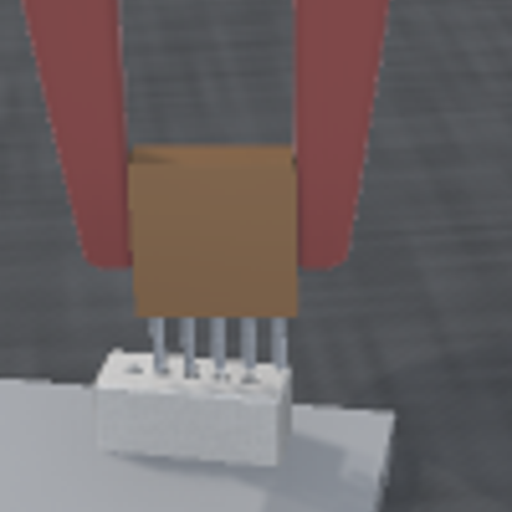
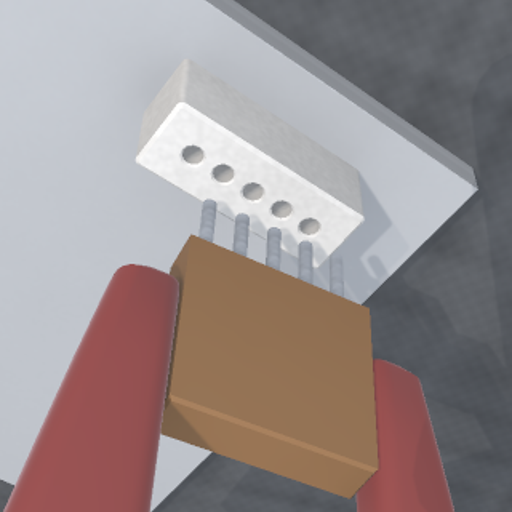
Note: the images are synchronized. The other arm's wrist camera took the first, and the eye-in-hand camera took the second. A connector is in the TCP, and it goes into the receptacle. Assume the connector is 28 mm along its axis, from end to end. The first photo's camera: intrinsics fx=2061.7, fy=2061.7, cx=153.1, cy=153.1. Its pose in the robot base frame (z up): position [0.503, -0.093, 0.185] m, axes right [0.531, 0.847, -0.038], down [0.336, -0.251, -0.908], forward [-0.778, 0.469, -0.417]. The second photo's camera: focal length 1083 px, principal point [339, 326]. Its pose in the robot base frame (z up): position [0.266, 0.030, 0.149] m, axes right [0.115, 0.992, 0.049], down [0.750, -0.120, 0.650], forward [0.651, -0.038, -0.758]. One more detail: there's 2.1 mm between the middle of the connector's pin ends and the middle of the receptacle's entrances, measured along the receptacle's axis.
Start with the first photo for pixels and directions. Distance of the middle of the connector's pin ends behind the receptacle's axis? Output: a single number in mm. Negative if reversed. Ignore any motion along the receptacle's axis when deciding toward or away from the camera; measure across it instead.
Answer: -2
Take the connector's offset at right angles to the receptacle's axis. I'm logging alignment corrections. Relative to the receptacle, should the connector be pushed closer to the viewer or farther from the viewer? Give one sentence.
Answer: It should be pushed farther from the viewer.
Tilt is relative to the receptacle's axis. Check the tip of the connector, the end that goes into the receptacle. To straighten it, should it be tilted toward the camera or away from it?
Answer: Toward the camera
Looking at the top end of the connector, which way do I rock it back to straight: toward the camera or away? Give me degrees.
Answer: Away from the camera, 3°
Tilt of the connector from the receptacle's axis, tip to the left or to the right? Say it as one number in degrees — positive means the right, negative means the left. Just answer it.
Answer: 1
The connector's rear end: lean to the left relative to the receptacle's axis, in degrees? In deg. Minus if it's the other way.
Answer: 1
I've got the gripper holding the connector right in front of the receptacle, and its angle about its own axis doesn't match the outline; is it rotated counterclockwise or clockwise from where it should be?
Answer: It's rotated 9° counterclockwise from where it should be.
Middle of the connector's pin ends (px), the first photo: [219, 367]
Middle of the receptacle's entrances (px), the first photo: [192, 374]
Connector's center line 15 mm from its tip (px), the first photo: [215, 257]
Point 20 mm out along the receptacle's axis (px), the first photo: [187, 222]
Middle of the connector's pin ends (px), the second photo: [274, 232]
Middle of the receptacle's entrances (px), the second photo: [253, 193]
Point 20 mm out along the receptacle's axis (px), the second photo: [250, 325]
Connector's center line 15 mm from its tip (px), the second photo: [269, 337]
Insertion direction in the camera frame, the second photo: [-0.05, -0.65, 0.76]
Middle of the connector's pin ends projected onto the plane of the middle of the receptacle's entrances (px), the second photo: [274, 220]
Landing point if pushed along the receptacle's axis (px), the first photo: [220, 383]
